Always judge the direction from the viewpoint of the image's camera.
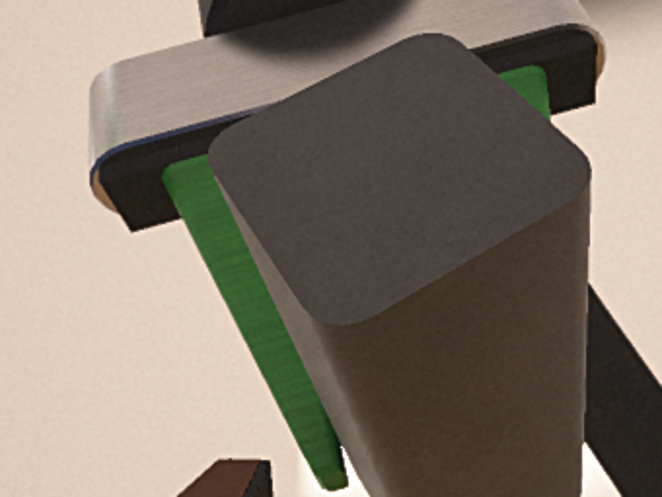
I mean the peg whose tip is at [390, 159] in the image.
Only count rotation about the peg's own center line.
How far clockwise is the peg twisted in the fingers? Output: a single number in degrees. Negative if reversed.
-17.3

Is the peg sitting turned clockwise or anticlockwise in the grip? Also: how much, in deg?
17.3° anticlockwise
